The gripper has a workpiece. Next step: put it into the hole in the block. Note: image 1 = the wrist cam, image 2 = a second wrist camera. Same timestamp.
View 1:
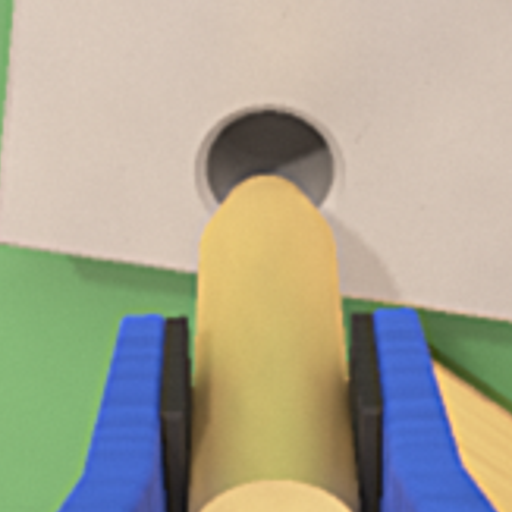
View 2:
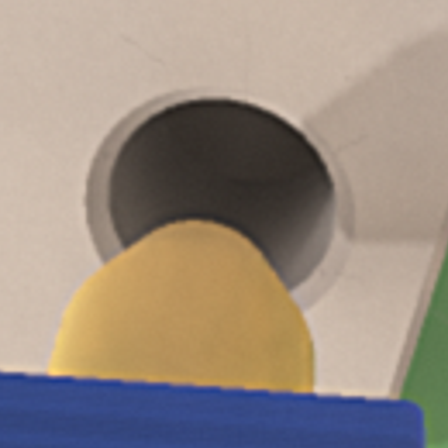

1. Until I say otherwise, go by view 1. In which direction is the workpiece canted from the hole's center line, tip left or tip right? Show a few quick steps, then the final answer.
Tip at [266, 212]
50 mm back along its center line: [272, 461]
If it were straight, that would be at [252, 438]
The difference has a component of 22.2 px right
At about 10.24 px/mm, that's 22.2 / 10.24 = 2.2 mm
Its tail end leans asin(2.2 / 50) = 3° that way, so its tip points left
=> Left

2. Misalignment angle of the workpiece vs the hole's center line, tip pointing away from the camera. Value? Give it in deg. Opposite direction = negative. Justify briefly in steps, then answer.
If it were straight, the workpiece would be seen about 26° from end-on
It's seen about 29° from end-on
Its tail end leans 29 - 26 = 3° away from the camera, so its tip points towards the camera
=> -3
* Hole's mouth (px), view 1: [269, 174]
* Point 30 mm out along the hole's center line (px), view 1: [262, 285]
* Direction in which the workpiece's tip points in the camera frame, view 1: [-0.01, -0.52, 0.85]
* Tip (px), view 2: [198, 291]
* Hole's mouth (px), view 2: [220, 215]
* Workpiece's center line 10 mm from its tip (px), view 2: [186, 363]
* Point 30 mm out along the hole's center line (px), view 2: [157, 441]
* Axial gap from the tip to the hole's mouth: 11.4 mm
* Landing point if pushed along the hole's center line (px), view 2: [218, 216]
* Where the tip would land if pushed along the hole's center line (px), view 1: [269, 174]
